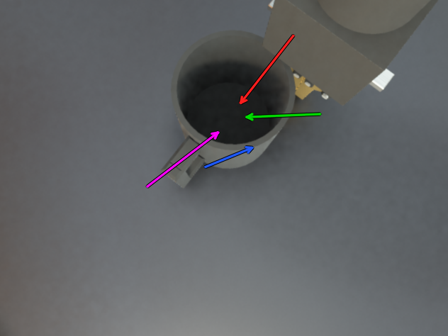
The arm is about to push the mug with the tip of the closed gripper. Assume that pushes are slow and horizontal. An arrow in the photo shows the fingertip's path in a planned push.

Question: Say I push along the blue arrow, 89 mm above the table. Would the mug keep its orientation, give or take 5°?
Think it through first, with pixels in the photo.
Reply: The push goes from (205, 167) to (252, 147).
In the photo, it goes mostly right.
The center of mass is at (224, 117). Projected to the push's height, it's at (226, 101).
The push's line passes below the center of mass.
Pushing right, below the center of mass, turns it counterclockwise.
Answer: No.
